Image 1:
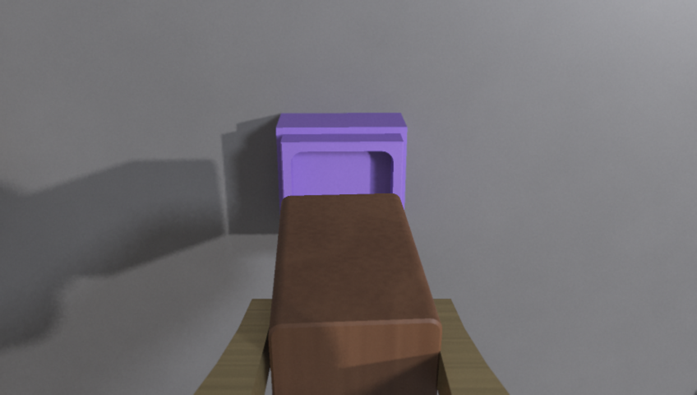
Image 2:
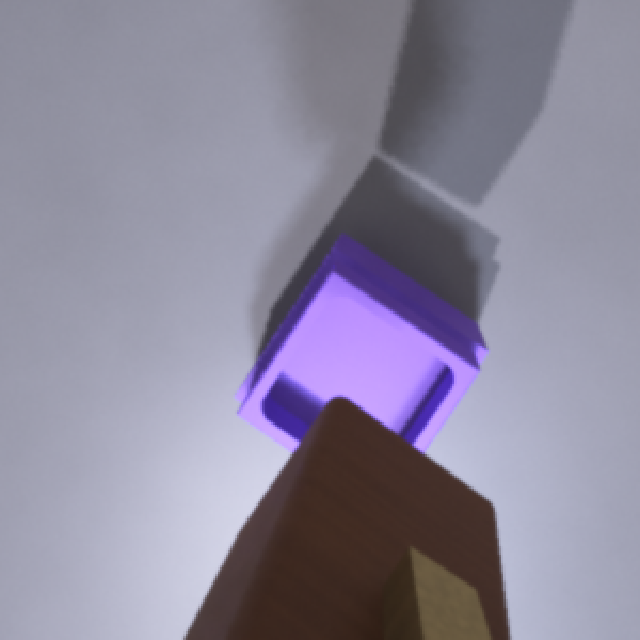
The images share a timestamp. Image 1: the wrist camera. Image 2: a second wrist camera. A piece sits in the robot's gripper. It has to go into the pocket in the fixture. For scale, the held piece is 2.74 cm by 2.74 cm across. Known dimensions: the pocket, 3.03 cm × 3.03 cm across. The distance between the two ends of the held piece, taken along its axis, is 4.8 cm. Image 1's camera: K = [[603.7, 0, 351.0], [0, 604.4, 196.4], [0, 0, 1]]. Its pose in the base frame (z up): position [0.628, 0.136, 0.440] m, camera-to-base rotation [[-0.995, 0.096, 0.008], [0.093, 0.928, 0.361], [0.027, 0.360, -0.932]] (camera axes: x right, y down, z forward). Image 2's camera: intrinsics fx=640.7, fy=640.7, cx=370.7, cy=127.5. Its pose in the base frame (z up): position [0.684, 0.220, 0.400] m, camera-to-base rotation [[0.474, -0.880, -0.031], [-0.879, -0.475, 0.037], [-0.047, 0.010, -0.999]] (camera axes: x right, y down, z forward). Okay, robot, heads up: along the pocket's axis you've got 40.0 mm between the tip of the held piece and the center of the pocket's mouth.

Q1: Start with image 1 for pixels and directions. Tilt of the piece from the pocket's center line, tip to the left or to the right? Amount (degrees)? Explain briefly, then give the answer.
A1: Tip at [341, 246]
30 mm back along its center line: [349, 323]
If it were straight, that would be at [343, 315]
The difference has a component of 5.6 px to the right
At about 5.23 px/mm, that's 5.6 / 5.23 = 1.1 mm
Its back end leans asin(1.1 / 30) = 2° that way, so its tip points to the left
Final answer: Left, 2 degrees
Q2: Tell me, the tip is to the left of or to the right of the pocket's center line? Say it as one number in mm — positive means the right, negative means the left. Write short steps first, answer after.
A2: Tip at [341, 246], pocket at [342, 199]
Gap along the axis ≈ 40.0 mm
Pushed straight in, it lands at [339, 187]
Its miss has a component of 2.2 px to the left
Scale that way ≈ 3.34 px/mm
Offset = 2.2 / 3.34 = 0.7 mm
Final answer: -0.7
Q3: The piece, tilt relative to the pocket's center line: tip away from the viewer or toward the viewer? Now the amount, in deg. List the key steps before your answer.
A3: Tip at [341, 246]
30 mm back along its center line: [349, 323]
If it were straight, that would be at [343, 315]
The difference has a component of 8.8 px away from the viewer
At about 4.5 px/mm, that's 8.8 / 4.5 = 2.0 mm
Its back end leans asin(2.0 / 30) = 4° that way, so its tip points toward the viewer
Final answer: Toward, 4 degrees
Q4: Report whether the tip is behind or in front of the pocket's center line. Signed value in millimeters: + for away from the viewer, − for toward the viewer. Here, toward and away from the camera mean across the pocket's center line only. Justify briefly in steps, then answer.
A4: Image 1: tip at [341, 246], pocket at [342, 199]
Image 2: tip at [363, 525], pocket at [357, 392]
Let g be the gap along the axis, d the offset away from image 1's camera, and s the offset to the right in image 1
s ≈ -0.7 mm
In image 1 it looks 11.0 mm out along the axis: 0.37 g + 0.93 d = 11.0
In image 2 it looks 16.7 mm out along the axis: 0.4 g - 0.36 d + 0.84 s = 16.7
Solving: g = 39.7 mm, d = -4.0 mm
Final answer: -4.0
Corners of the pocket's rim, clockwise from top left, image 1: [290, 151], [394, 150], [391, 244], [293, 245]
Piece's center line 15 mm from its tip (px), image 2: [346, 605]
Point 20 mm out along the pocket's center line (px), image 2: [349, 442]
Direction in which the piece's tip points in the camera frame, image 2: [0.12, 0.00, 0.99]
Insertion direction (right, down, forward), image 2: [0.05, -0.01, 1.00]
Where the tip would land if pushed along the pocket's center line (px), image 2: [375, 400]
